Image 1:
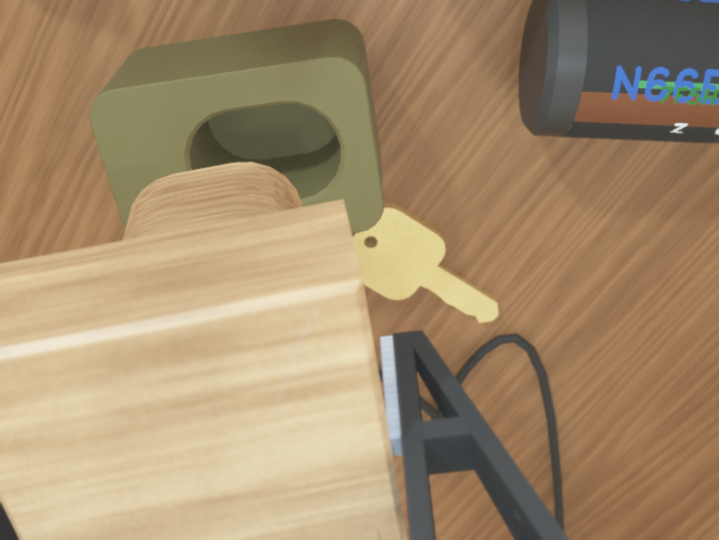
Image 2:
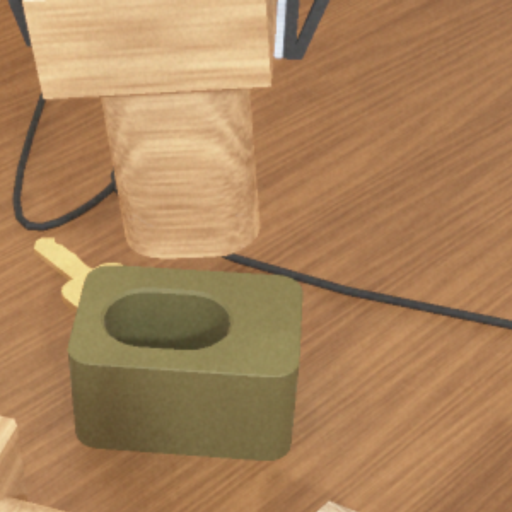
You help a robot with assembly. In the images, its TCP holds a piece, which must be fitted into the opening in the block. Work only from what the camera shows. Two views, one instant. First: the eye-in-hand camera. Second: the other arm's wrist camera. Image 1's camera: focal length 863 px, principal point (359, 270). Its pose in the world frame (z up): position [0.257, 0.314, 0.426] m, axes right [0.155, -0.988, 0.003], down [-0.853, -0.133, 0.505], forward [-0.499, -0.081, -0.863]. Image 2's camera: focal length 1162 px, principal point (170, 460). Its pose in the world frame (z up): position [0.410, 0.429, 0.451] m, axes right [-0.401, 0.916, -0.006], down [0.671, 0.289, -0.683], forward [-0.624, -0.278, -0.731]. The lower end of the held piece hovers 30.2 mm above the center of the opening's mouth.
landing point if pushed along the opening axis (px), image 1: (234, 162)
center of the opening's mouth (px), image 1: (264, 158)
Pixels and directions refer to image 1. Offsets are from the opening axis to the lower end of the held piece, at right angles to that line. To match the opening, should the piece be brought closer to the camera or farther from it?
Closer
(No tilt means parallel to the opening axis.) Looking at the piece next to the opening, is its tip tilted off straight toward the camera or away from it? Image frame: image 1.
Its tip is tilted off away from the camera.
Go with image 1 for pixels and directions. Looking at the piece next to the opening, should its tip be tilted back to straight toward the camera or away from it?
Its tip should be tilted back toward the camera.
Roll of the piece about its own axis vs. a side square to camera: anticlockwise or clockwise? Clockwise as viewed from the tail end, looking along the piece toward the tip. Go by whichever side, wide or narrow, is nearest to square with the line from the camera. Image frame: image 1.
anticlockwise
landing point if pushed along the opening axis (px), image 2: (192, 319)
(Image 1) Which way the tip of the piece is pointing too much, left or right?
It points too much to the left.
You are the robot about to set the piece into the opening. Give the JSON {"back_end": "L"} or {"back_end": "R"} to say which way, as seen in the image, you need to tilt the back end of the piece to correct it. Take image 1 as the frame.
{"back_end": "L"}
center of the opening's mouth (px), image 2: (166, 317)
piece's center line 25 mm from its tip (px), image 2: (182, 151)
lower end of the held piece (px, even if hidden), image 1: (217, 219)
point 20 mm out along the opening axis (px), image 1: (256, 194)
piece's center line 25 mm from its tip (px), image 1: (213, 279)
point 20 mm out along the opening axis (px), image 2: (166, 261)
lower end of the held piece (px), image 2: (192, 232)
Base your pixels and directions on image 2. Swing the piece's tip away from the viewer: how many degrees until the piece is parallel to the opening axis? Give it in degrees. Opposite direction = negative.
1
